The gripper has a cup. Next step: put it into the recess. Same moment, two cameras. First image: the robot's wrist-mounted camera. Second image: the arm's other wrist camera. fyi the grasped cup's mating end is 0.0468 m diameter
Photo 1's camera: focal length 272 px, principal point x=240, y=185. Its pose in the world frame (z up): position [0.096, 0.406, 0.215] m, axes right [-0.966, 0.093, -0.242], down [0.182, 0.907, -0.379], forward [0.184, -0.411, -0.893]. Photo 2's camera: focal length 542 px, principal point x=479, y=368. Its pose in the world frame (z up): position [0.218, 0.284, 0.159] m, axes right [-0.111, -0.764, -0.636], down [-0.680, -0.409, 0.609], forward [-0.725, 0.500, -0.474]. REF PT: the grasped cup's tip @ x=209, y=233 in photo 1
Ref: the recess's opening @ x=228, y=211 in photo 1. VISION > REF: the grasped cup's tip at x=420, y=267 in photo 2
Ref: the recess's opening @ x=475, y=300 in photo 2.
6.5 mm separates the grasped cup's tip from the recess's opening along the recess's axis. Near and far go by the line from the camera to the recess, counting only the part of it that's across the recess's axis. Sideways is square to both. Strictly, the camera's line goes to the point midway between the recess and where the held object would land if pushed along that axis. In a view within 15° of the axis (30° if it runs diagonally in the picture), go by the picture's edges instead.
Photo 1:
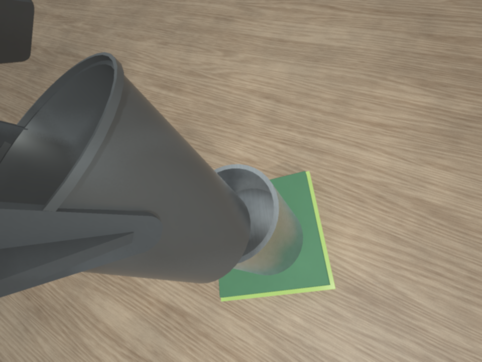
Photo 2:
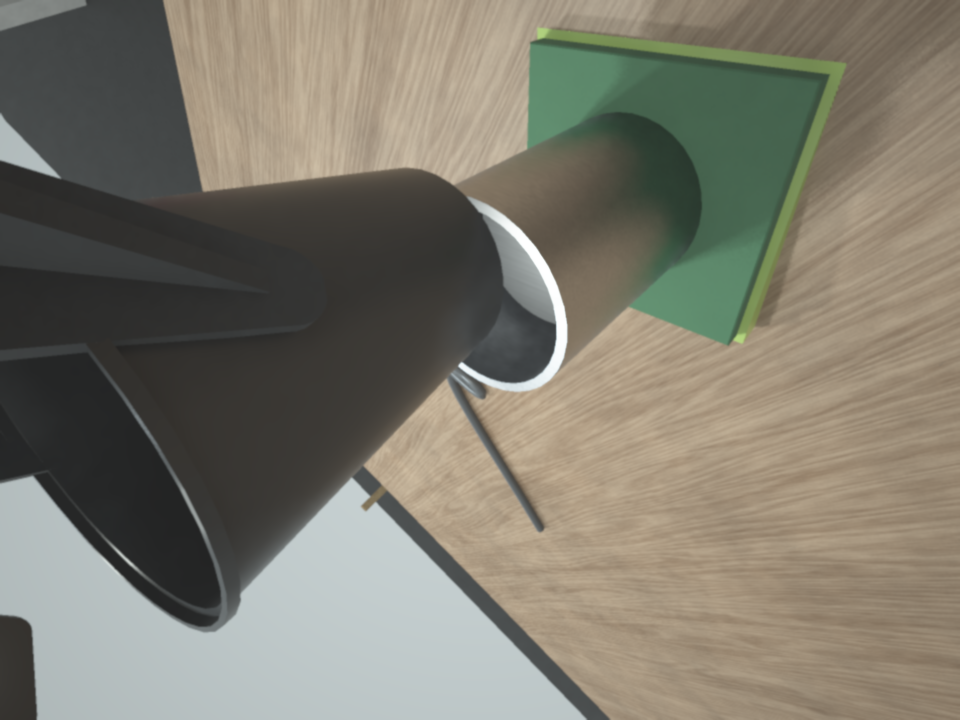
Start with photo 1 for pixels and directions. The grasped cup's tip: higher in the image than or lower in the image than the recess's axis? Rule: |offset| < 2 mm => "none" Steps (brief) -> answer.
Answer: Tip at x=209, y=233, recess at x=228, y=211
Gap along the axis ≈ 6.5 mm
Pushed straight in, it lands at x=214, y=236
Its miss has a component of 28.1 px down in the image
Scale that way ≈ 1.96 px/mm
Offset = 28.1 / 1.96 = 14.3 mm
Final answer: Lower
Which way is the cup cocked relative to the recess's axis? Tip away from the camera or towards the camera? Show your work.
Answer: Tip at x=209, y=233
50 mm back along its center line: x=125, y=191
If it were straight, that would be at x=139, y=203
The difference has a component of 21.4 px away from the camera
At about 2.08 px/mm, that's 21.4 / 2.08 = 10.3 mm
Its back end leans asin(10.3 / 50) = 12° that way, so its tip points towards the camera
Final answer: Towards
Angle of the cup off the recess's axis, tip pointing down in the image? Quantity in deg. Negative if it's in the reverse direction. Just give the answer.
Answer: 1
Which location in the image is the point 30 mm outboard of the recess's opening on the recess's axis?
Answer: x=199, y=192
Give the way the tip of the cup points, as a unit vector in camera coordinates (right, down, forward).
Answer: [0.51, 0.43, 0.74]
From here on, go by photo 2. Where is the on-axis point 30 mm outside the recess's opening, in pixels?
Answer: x=386, y=362
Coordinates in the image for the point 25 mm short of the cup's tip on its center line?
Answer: x=348, y=304
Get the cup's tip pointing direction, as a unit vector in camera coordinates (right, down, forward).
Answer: [0.53, -0.45, 0.72]
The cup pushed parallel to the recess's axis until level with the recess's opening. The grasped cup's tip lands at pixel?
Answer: x=439, y=257
